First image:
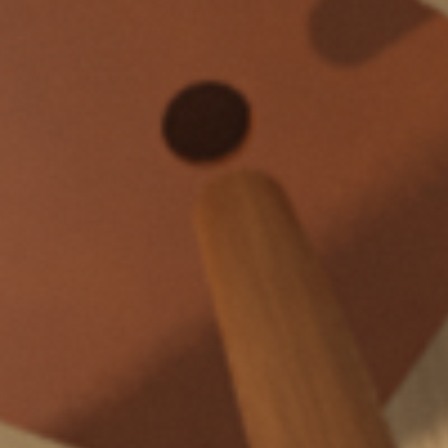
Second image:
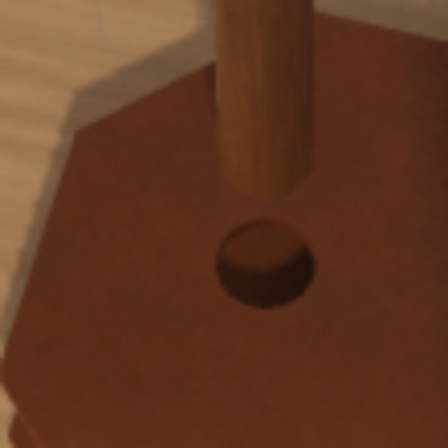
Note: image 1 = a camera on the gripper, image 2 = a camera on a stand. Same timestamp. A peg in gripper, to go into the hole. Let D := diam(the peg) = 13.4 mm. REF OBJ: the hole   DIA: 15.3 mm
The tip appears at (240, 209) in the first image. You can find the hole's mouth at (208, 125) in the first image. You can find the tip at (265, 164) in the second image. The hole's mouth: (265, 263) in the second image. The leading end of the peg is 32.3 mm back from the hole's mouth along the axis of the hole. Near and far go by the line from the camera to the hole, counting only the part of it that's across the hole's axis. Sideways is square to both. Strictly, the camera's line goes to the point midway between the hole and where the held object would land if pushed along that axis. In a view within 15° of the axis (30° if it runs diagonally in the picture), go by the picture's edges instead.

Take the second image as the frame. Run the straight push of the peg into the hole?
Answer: Yes. It's lined up and straight, so slide it straight in.

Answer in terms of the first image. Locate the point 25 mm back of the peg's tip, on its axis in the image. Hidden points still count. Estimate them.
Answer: (272, 300)

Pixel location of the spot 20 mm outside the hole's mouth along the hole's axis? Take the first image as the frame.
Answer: (226, 173)

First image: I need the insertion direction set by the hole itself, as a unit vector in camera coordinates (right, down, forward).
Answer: [0.00, -0.54, 0.84]

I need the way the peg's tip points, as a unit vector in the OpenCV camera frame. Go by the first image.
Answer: [0.00, -0.54, 0.84]

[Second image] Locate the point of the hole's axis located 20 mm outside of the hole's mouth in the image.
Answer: (265, 203)

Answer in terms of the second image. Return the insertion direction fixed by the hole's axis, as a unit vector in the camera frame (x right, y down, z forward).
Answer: [0.02, 0.39, 0.92]

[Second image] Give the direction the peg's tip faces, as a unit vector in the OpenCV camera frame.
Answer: [0.02, 0.39, 0.92]

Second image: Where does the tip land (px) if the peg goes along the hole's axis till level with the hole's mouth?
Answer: (267, 263)

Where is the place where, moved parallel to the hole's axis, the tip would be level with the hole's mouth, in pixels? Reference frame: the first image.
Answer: (209, 125)

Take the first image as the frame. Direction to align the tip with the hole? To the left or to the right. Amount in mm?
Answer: 0.1 mm left
